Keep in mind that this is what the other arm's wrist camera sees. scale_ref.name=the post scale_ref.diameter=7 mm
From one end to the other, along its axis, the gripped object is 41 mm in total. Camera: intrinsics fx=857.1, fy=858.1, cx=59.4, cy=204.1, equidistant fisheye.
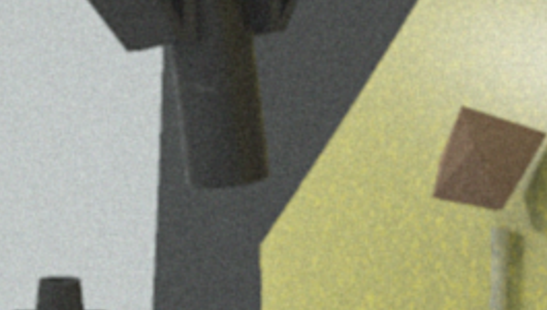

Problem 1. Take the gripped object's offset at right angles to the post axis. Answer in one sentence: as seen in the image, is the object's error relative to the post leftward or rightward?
Its error is rightward.
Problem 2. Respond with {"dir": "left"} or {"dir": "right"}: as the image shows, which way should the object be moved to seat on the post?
{"dir": "left"}
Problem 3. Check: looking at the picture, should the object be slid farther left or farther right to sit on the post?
Farther left
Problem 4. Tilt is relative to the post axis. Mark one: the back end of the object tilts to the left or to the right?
left
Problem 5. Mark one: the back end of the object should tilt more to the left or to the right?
right
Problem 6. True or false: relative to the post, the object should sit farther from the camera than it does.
False
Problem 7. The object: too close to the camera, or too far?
Too far
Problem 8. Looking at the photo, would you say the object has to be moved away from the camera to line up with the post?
No
